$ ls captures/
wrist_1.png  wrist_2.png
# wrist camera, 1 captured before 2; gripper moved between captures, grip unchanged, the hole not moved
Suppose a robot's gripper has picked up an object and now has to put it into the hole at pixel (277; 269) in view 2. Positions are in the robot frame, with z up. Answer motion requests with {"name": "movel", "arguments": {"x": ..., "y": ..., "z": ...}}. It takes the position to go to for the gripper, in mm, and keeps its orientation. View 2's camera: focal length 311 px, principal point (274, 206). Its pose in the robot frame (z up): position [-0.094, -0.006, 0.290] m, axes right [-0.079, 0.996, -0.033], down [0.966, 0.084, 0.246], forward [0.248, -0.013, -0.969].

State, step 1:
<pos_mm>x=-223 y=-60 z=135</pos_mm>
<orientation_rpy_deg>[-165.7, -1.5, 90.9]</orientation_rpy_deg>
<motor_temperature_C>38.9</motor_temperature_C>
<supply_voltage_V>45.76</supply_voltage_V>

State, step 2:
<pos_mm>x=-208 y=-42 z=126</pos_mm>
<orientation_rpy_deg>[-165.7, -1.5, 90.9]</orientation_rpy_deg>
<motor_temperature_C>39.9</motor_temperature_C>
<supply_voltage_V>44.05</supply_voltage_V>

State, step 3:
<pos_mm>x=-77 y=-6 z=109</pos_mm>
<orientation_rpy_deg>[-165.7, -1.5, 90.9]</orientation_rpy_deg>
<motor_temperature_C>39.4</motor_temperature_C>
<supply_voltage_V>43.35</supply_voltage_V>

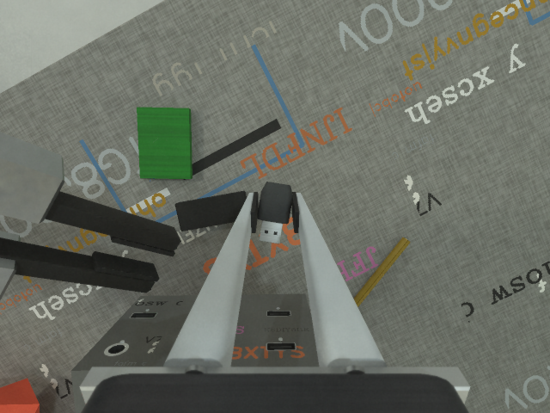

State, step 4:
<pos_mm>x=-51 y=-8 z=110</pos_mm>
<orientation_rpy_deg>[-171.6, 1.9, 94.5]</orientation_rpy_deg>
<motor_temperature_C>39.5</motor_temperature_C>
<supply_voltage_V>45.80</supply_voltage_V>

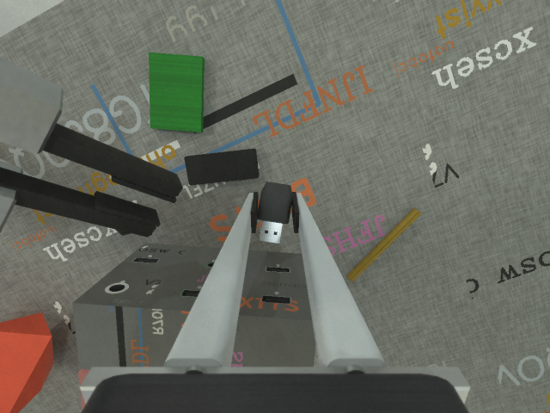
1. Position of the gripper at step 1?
x=-223 y=-60 z=135

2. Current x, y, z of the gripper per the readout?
x=-51 y=-8 z=110

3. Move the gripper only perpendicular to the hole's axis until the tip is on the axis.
{"name": "movel", "arguments": {"x": -51, "y": -2, "z": 121}}
